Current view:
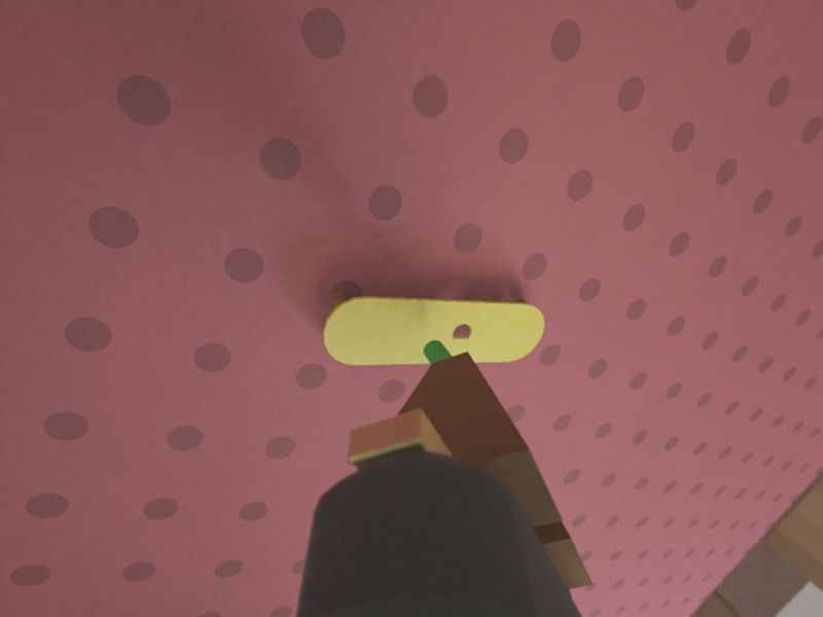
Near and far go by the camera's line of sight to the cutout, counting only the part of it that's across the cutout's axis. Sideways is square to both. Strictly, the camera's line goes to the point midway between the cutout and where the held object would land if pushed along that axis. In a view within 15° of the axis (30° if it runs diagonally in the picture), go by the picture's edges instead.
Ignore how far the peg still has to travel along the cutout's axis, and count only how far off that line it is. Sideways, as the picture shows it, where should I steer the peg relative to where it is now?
Further right
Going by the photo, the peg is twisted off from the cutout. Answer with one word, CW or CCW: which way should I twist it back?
CW
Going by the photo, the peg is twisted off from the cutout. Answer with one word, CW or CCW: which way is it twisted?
CCW
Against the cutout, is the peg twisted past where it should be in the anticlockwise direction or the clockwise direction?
anticlockwise
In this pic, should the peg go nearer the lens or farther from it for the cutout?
Farther
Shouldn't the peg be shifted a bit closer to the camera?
No
